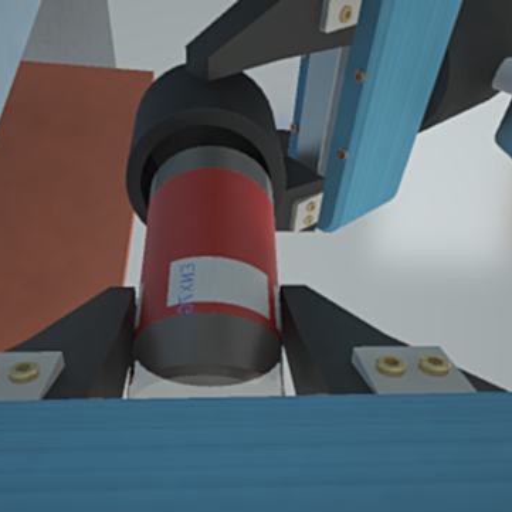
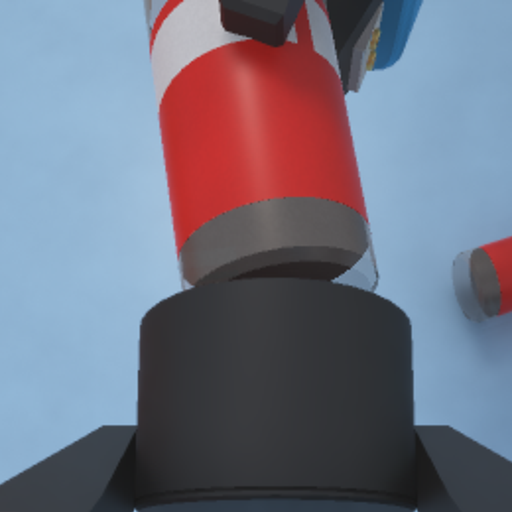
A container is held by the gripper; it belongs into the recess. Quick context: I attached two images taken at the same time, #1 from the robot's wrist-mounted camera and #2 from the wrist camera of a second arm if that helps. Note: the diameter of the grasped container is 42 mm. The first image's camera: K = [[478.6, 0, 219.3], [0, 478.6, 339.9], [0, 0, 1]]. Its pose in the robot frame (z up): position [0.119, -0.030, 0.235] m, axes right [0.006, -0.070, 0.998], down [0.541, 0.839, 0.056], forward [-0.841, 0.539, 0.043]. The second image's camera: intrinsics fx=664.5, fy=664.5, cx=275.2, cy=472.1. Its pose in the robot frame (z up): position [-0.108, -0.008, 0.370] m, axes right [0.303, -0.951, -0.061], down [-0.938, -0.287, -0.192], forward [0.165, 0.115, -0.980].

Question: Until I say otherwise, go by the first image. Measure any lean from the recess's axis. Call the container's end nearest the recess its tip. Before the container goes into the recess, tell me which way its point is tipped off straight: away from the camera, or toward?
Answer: Toward
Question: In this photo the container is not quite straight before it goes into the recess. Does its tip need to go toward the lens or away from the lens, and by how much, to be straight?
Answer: Away from the lens, 8.6°
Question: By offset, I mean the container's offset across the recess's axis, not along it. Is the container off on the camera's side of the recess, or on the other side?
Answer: the camera's side
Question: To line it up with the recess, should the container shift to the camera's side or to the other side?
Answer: the other side
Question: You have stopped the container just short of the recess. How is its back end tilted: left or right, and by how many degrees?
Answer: Left, 2.1°
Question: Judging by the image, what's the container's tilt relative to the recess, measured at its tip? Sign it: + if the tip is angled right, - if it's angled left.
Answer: 2.1°
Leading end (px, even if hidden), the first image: (211, 194)
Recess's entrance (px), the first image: (206, 188)
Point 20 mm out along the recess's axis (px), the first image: (206, 222)
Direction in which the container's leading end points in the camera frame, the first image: [0.01, -0.86, 0.52]
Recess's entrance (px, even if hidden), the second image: (275, 335)
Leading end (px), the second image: (283, 306)
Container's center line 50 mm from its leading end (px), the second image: (250, 104)
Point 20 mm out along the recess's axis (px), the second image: (275, 248)
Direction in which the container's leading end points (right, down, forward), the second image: [0.15, 0.97, -0.18]
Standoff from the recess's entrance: 5.6 mm
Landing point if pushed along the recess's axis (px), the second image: (283, 331)
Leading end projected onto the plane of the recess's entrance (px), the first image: (211, 184)
